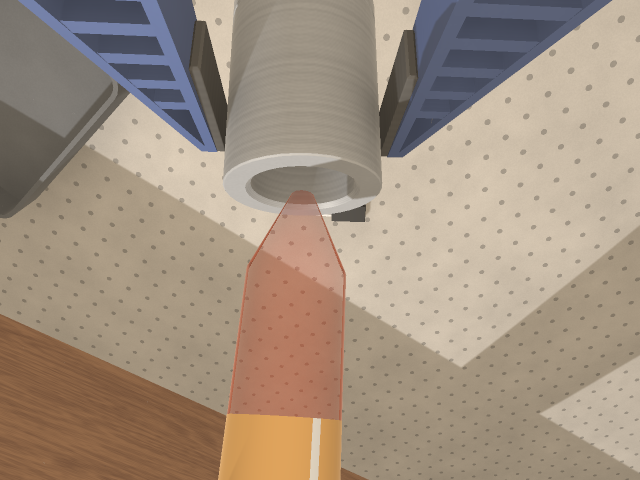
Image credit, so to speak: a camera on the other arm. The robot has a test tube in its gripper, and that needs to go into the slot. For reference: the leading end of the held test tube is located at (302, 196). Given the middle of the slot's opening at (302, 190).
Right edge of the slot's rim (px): (354, 191)
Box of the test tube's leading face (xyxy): [291, 190, 313, 201]
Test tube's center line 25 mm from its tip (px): (295, 290)
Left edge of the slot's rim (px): (250, 190)
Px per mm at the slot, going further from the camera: 1.5
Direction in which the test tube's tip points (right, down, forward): [0.05, -0.91, 0.41]
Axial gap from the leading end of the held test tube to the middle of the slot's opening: 0.18 cm
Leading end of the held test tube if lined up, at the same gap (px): (302, 197)
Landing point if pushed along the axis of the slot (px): (302, 189)
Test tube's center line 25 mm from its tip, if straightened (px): (301, 294)
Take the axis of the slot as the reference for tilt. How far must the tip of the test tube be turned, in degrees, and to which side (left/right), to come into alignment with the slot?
4 degrees, left
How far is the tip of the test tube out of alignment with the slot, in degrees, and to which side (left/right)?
4 degrees, right
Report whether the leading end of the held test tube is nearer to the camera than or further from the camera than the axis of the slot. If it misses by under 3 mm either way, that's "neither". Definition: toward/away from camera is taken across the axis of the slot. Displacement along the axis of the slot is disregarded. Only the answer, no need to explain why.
neither
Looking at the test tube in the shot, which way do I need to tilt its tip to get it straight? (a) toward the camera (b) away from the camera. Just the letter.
a
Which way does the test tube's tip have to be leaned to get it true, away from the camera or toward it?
Toward
